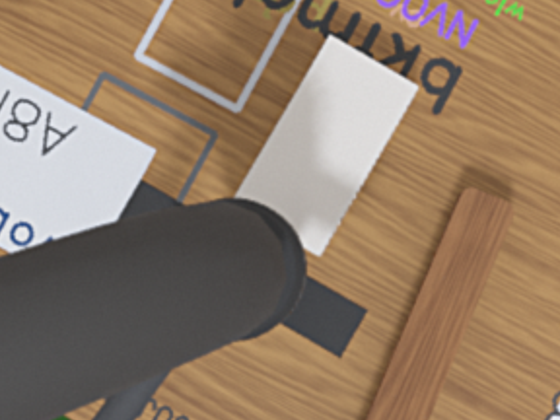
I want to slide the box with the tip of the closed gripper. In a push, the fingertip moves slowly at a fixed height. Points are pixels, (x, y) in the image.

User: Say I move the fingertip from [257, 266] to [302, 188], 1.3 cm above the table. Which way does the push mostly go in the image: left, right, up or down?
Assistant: up

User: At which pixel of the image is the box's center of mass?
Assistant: [325, 147]

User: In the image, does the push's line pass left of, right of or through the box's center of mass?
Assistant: Through it

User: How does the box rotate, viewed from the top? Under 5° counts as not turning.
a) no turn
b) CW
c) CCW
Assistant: a
